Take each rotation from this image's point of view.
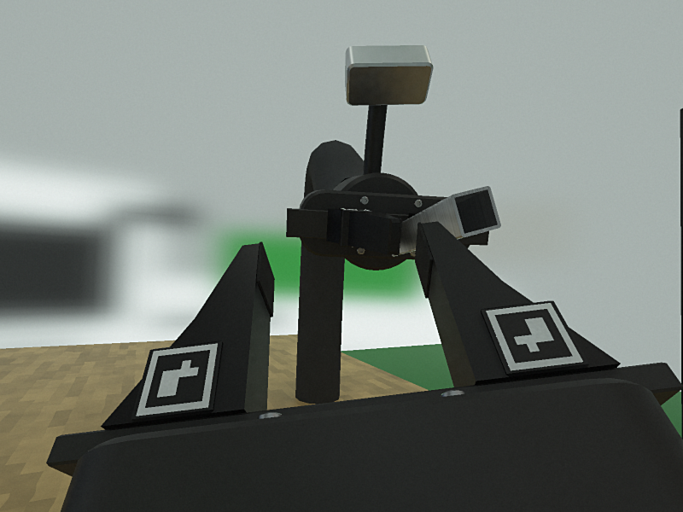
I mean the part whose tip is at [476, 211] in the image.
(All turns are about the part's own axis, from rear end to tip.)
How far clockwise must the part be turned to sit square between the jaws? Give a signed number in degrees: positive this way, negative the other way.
17

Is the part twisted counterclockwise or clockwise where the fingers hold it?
Counterclockwise
